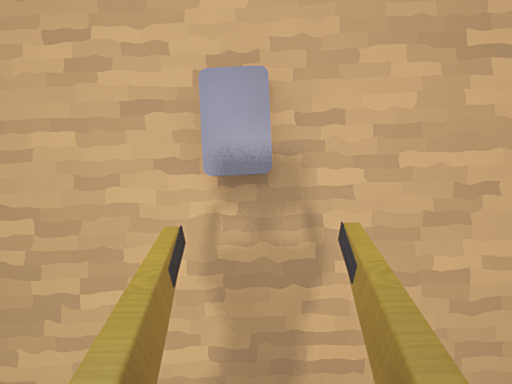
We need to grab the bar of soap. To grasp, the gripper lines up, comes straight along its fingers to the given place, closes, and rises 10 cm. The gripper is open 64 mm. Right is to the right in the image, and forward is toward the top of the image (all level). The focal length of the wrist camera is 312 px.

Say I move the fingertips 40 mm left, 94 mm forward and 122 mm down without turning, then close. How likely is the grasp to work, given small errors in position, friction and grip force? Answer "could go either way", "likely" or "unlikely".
unlikely
